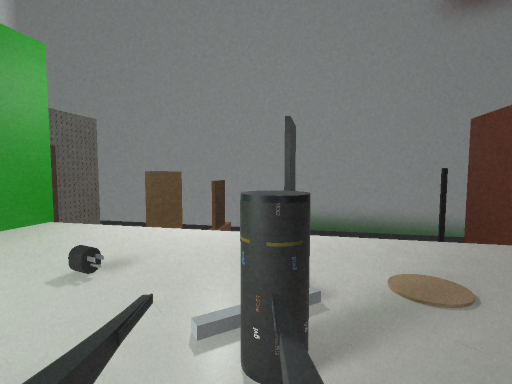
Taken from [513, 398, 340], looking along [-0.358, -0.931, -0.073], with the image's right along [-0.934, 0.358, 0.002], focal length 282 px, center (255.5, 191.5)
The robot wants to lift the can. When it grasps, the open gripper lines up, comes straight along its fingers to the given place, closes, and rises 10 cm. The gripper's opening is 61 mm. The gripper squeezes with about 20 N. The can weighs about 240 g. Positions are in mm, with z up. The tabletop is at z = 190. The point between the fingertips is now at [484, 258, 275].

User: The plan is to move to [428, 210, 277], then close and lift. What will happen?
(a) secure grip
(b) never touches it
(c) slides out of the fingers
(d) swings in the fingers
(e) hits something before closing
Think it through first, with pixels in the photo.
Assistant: Open fingertips: [232, 257] and [314, 257]
Their height above the table: 87 mm
Way in: clear.
The fingers overlap it by 19 mm from their tips.
Width at the pads: 49 mm
Once gripped, the pads press on it about 20° from head-on.
Weight: about 240 g
Center of mass: [274, 278]
The pads can hold that.
Answer: a
